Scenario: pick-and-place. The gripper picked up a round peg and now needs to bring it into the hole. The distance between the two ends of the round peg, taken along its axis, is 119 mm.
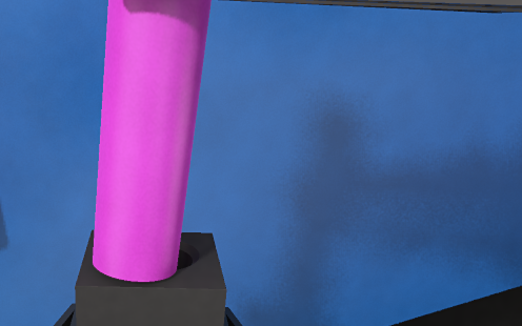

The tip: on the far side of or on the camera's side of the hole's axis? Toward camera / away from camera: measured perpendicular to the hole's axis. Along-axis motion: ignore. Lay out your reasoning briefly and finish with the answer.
Tip at [134, 263], hole at [153, 253]
Gap along the axis ≈ 1.7 mm
Pushed straight in, it lands at [134, 269]
Its miss has a component of 16.5 px towards the camera
Scale that way ≈ 1.29 px/mm
Offset = 16.5 / 1.29 = 12.8 mm
Final answer: camera's side

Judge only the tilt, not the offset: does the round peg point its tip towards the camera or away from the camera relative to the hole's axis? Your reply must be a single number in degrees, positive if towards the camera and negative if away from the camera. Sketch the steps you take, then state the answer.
If it were straight, the round peg would be seen about 67° from end-on
It's seen about 67° from end-on
Its back end leans 67 - 67 = 0°
Final answer: 0

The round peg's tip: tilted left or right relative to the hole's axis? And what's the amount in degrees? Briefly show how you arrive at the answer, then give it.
Tip at [134, 263]
50 mm back along its center line: [152, 79]
If it were straight, that would be at [136, 78]
The difference has a component of 15.5 px right
At about 4.03 px/mm, that's 15.5 / 4.03 = 3.8 mm
Its back end leans asin(3.8 / 50) = 4° that way, so its tip points left
Final answer: left, 4 deg
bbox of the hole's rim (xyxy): [112, 239, 192, 269]
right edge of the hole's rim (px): [192, 254]
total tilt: 4 deg
